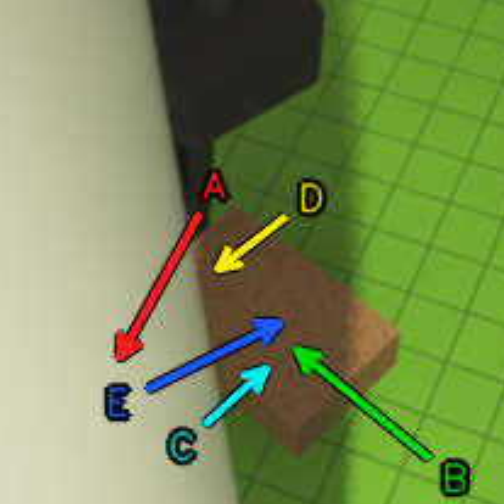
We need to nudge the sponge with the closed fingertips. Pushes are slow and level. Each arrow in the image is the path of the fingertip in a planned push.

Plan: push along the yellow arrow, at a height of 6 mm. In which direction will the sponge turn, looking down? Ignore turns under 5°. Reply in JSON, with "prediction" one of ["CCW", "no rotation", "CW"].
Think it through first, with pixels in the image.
The push goes from (284, 218) to (218, 268).
In the image, it goes mostly left.
The center of mass is at (266, 327). Projected to the push's height, it's at (267, 336).
The push's line passes above the center of mass.
Pushing left, above the center of mass, turns it counterclockwise.
Answer: {"prediction": "CCW"}
